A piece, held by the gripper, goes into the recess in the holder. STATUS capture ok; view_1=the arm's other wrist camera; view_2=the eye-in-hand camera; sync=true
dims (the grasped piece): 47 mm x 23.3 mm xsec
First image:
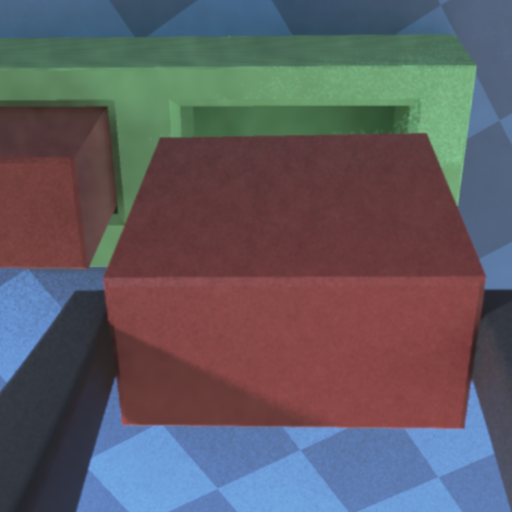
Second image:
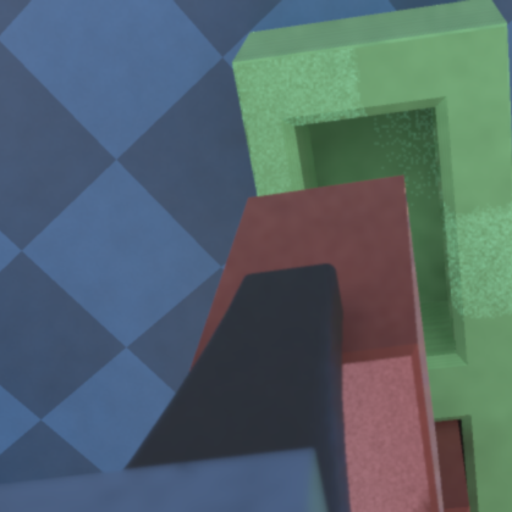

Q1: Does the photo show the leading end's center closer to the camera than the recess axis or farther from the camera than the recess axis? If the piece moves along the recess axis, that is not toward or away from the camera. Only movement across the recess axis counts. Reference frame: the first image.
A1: closer
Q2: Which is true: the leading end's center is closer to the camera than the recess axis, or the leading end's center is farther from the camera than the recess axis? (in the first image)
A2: closer
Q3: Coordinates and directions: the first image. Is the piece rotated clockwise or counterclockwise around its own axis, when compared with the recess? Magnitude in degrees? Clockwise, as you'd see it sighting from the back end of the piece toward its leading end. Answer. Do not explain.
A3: counterclockwise, 1°
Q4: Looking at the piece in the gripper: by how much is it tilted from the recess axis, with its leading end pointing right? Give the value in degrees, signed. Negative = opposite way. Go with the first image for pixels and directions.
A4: 0
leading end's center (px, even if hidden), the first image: (291, 195)
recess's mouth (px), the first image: (292, 165)
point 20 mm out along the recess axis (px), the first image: (292, 201)
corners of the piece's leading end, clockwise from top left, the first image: (165, 140), (420, 136), (411, 247), (173, 249)
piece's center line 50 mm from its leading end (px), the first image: (290, 336)
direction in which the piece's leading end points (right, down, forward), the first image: [0.07, -0.54, 0.84]
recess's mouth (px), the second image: (380, 251)
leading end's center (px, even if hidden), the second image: (349, 326)
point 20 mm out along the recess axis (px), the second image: (381, 295)
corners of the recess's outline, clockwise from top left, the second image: (293, 129), (435, 109), (456, 357), (333, 371)
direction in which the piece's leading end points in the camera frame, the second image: [0.03, -0.54, 0.84]
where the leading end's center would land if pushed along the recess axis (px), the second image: (353, 256)
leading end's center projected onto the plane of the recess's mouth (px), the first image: (291, 142)
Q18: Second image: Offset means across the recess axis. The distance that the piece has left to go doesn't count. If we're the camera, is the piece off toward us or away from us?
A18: away from us
